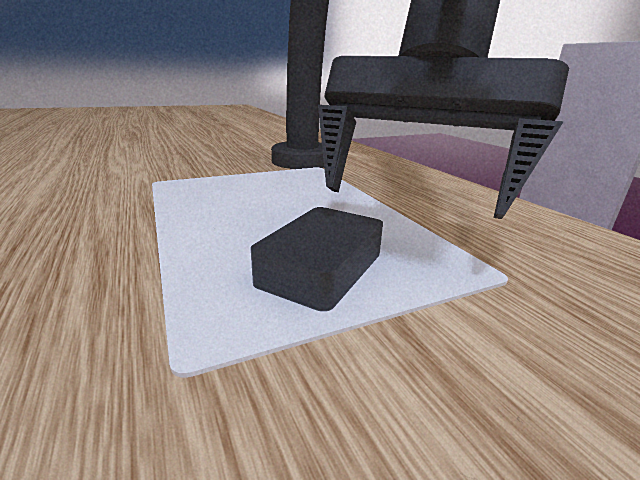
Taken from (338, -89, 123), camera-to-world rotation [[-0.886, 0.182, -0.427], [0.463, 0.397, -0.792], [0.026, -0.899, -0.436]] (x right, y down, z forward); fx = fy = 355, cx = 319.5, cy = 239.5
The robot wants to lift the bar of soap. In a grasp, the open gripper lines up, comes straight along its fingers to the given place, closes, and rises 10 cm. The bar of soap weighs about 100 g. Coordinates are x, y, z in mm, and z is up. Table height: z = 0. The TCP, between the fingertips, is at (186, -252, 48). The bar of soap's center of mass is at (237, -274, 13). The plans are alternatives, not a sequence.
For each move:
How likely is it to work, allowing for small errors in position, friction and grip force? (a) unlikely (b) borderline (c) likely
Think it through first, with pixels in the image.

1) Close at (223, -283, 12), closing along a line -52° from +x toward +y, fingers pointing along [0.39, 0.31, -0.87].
Open fingertips: (271, 229) and (403, 258)
Their height above the table: 12 mm
Way in: clear.
The fingers overlap it by 20 mm from their tips.
Width at the pads: 57 mm
Once gripped, the pads press on it about 5° from head-on.
Weight: about 100 g
Center of mass: (321, 250)
The pads can hold that.
Answer: c

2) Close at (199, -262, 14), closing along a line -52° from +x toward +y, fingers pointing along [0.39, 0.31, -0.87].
Open fingertips: (312, 232) and (455, 262)
Their height above the table: 14 mm
Way in: a finger hits the bar of soap at (316, 209).
Answer: a

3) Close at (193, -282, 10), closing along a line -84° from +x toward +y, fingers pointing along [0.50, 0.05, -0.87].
Open fingertips: (330, 215) and (420, 267)
Their height above the table: 10 mm
Way in: clear.
The fingers overlap it by 16 mm from their tips.
They meet a corner or a slope.
That's too steep for friction to hold.
Answer: a

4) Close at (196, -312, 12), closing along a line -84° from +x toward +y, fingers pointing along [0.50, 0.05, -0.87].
Open fingertips: (311, 203) and (388, 246)
Their height above the table: 12 mm
Way in: clear.
The fingers overlap it by 14 mm from their tips.
They only catch its edge, so the first finger pushes it aside.
Answer: a

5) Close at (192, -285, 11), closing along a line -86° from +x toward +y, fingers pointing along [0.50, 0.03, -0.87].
Open fingertips: (330, 213) and (416, 264)
Their height above the table: 11 mm
Way in: clear.
The fingers overlap it by 14 mm from their tips.
They meet a corner or a slope.
That's too steep for friction to hold.
Answer: a

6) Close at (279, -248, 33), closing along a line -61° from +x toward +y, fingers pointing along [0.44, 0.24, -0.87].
Open fingertips: (212, 230) and (359, 283)
Their height above the table: 33 mm
Way in: clear.
Between the pads: nothing. They close 7 mm to the side of it.
Answer: a

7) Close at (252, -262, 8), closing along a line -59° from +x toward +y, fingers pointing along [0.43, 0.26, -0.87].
Open fingertips: (247, 249) and (383, 295)
Their height above the table: 8 mm
Way in: clear.
The fingers overlap it by 24 mm from their tips.
Width at the pads: 56 mm
Once gripped, the pads press on it head-on.
Weight: about 100 g
Center of mass: (321, 250)
The pads can hold that.
Answer: c

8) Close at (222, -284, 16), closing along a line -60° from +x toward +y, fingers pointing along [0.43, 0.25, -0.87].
Open fingertips: (277, 220) and (401, 256)
Their height above the table: 16 mm
Way in: clear.
The fingers overlap it by 15 mm from their tips.
Width at the pads: 57 mm
Once gripped, the pads press on it head-on.
Weight: about 100 g
Center of mass: (321, 250)
The pads can hold that.
Answer: c
